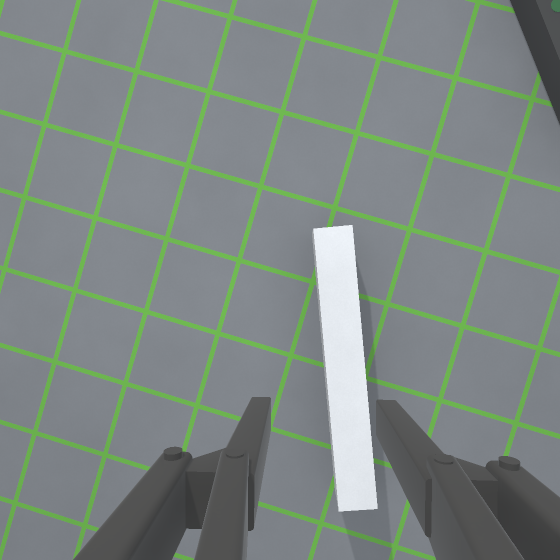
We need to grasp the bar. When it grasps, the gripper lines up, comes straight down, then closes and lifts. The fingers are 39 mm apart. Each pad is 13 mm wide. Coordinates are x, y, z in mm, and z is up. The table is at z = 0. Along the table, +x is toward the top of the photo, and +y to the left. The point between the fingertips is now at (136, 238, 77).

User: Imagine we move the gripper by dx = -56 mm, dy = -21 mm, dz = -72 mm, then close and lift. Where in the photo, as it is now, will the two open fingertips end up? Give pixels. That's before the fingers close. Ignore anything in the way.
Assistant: (317, 472) and (389, 474)

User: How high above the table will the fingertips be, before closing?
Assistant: 5 mm

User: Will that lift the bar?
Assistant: Yes.
